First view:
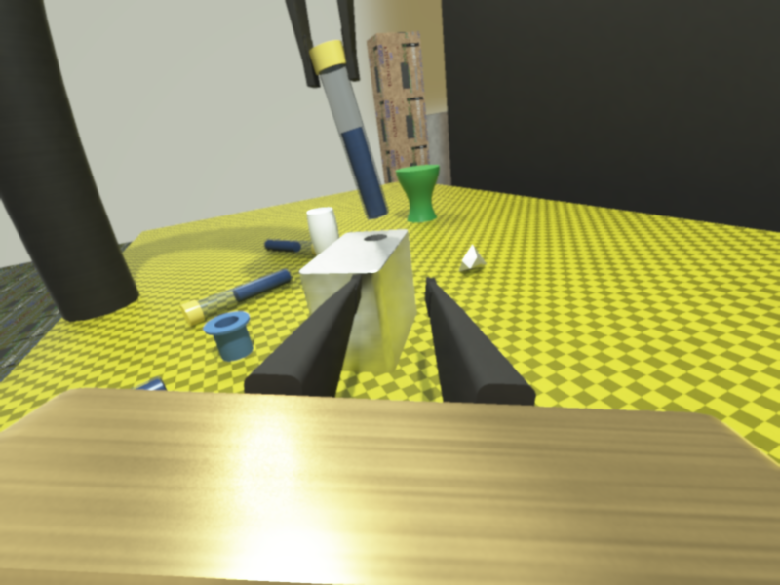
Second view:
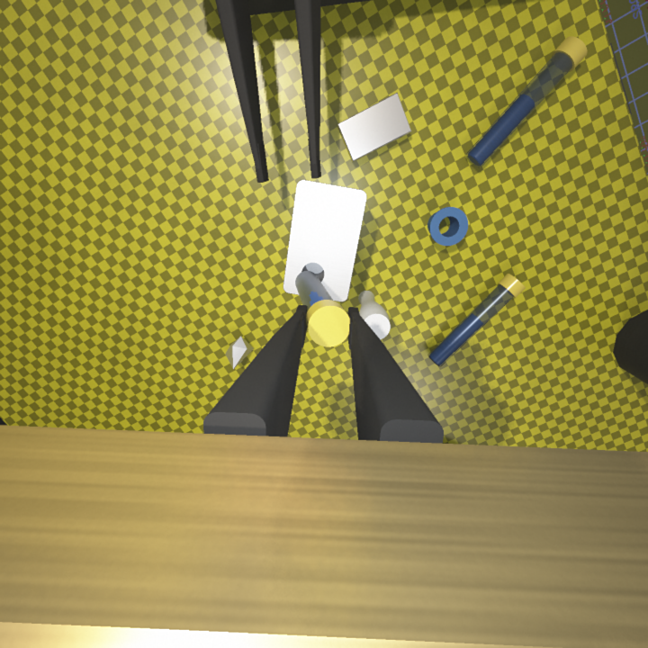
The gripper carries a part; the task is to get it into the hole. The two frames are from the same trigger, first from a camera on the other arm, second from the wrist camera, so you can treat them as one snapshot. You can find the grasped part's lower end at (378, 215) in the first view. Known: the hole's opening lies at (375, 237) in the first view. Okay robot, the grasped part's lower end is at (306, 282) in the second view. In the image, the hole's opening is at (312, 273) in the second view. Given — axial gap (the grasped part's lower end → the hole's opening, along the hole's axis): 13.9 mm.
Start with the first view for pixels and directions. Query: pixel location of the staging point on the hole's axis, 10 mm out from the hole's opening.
(373, 223)

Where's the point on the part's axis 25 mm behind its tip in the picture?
(366, 178)

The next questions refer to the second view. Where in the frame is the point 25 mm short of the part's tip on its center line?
(310, 290)

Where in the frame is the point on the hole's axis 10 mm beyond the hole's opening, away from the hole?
(312, 276)

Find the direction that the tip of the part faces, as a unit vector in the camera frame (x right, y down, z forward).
[-0.14, -0.30, 0.94]

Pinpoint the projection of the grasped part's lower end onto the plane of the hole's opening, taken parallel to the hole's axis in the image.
(307, 278)

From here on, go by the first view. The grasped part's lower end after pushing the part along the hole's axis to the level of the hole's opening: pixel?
(381, 235)

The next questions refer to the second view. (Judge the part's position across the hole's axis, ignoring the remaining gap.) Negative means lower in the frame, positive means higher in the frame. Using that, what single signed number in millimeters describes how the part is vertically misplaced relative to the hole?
-3 mm

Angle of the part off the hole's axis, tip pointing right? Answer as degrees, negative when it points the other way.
-9

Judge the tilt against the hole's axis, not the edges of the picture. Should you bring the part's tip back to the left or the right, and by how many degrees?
The right, 9°

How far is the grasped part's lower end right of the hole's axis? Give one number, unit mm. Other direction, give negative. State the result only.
-4

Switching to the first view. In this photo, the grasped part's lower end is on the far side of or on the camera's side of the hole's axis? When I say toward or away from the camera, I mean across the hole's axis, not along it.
Far side
